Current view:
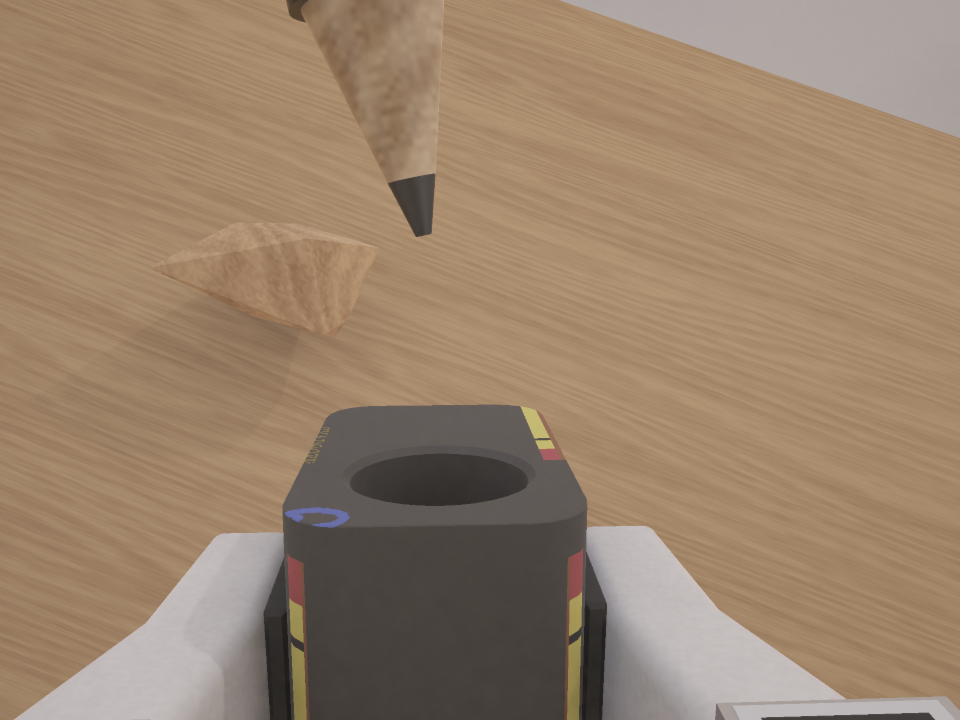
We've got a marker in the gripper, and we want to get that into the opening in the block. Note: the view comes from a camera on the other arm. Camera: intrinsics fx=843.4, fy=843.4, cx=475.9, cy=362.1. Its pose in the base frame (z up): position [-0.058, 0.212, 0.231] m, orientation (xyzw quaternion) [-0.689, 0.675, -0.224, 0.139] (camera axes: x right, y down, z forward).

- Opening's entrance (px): x=439, y=472
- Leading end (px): x=423, y=235
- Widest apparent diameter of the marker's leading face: 16 px
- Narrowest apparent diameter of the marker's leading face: 0 px
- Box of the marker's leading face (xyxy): [415, 233, 431, 237]
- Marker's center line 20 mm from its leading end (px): x=381, y=37
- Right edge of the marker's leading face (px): x=431, y=233
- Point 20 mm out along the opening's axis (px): x=437, y=277
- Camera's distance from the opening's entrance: 8.8 cm
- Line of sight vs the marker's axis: 89°
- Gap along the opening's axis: 23.9 mm
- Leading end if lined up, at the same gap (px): x=437, y=237
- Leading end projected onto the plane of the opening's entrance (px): x=426, y=456

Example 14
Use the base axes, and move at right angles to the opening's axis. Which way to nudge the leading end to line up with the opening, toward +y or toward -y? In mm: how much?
-y, 1.1 mm

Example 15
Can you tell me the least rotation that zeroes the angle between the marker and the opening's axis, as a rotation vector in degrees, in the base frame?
[7, -1, -9]

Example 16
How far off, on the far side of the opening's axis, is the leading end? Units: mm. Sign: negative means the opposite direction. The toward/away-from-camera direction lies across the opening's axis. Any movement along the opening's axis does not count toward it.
5.7

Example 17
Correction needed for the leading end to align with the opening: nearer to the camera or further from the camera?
Nearer

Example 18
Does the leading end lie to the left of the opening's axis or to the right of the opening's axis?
Left

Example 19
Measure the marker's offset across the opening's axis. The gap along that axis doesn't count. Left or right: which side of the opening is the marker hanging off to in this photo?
left

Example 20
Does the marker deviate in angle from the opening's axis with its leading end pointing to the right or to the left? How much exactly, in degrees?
Right, 12°

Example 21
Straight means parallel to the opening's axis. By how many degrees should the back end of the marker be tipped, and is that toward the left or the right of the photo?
12°, toward the right.
